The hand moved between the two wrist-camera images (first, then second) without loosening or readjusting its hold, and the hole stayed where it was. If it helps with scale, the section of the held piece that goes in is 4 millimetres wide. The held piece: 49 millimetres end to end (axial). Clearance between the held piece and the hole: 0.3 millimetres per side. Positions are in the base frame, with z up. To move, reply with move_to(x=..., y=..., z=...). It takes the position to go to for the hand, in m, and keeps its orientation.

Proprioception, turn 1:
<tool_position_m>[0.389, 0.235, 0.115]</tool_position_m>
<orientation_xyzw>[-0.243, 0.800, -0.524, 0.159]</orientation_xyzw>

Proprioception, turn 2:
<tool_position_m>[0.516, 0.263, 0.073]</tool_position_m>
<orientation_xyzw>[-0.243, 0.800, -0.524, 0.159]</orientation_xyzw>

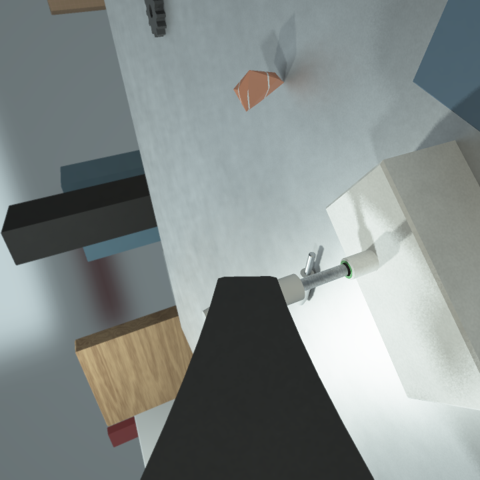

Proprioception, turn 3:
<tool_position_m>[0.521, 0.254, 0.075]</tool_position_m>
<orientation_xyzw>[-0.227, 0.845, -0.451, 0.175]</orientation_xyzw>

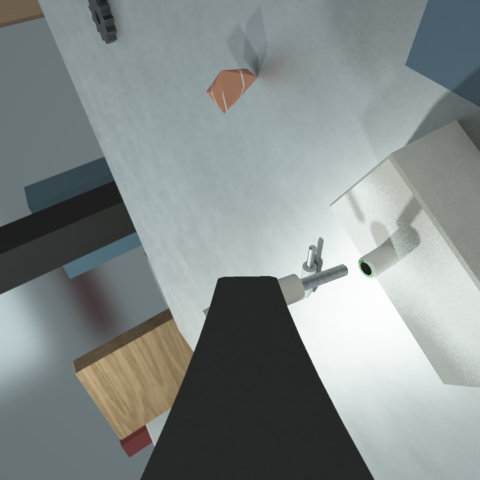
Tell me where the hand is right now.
[0.521, 0.254, 0.075]

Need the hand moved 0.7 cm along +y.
move_to(x=0.521, y=0.261, z=0.075)

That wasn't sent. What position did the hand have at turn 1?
[0.389, 0.235, 0.115]
